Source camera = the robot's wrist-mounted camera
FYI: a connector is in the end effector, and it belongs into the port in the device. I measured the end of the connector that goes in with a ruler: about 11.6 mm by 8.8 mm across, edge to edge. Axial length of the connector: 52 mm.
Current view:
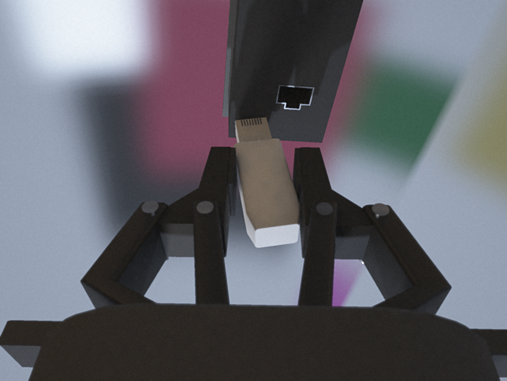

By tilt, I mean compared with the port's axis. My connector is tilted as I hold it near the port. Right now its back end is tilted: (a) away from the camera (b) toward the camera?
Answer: a
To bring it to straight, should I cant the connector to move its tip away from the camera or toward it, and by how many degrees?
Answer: Tip away from the camera, 1.7°
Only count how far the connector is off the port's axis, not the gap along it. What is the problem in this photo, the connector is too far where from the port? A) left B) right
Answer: A
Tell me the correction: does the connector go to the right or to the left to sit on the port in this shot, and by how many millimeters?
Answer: To the right, 17.3 millimeters
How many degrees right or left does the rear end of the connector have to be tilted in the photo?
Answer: 6.3° left.
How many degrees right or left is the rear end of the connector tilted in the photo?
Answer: 6.3° right.
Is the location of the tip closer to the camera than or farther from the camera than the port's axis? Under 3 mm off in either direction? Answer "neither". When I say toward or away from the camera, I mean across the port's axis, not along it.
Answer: Farther
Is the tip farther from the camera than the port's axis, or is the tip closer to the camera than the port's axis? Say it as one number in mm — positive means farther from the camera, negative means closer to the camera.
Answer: 10.1
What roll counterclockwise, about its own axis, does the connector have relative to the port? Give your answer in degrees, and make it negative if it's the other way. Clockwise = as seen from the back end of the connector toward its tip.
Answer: 6.9
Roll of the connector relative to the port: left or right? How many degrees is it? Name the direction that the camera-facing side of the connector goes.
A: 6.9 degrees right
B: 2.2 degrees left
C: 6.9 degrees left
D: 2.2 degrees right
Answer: C
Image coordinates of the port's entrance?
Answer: (294, 95)
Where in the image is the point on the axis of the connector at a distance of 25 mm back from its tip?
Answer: (261, 172)
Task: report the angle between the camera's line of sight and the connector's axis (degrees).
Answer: 39.5
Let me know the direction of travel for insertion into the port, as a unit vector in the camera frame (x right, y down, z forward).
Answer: [-0.04, -0.73, 0.69]
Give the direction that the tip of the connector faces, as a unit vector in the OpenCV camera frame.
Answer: [-0.15, -0.73, 0.67]
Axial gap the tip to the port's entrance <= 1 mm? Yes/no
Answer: Yes
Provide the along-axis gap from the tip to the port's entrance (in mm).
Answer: 0.8
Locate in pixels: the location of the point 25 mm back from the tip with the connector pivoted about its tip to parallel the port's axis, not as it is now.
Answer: (253, 171)
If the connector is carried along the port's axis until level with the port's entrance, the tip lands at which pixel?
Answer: (250, 124)
